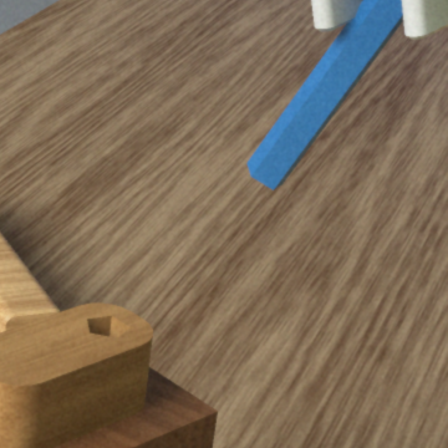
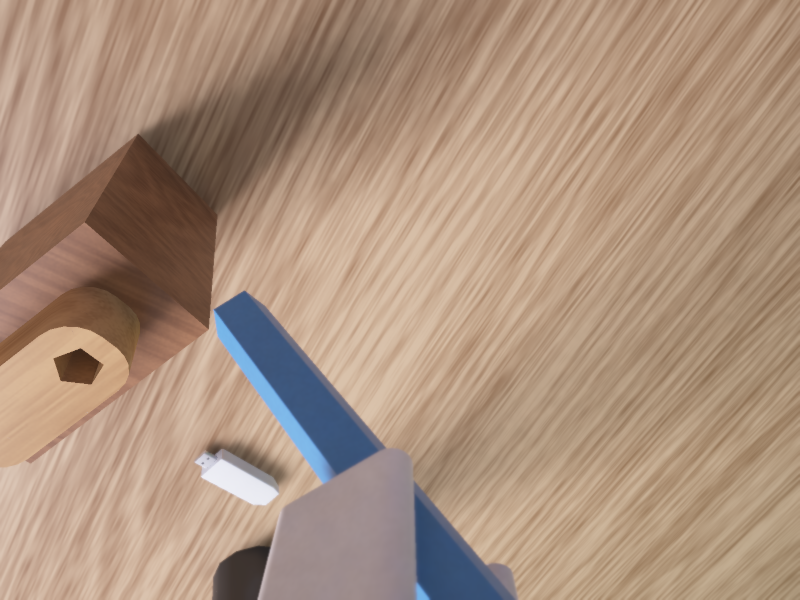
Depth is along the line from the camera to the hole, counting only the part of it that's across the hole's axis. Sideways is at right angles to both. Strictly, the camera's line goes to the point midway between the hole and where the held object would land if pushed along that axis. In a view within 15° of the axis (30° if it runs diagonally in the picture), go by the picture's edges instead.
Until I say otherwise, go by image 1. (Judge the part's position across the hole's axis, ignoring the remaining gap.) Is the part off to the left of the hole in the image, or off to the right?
It's off to the right.
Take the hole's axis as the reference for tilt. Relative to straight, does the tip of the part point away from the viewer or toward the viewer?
away
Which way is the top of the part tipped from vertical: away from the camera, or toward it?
toward
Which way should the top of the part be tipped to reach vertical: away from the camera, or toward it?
away
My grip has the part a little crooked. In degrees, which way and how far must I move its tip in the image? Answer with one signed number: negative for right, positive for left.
-24.5°
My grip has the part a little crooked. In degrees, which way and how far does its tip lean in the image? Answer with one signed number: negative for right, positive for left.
24.5°
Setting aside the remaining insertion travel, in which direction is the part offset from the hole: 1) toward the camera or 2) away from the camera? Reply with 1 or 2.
2
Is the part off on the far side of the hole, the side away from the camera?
Yes
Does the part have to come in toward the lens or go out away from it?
in
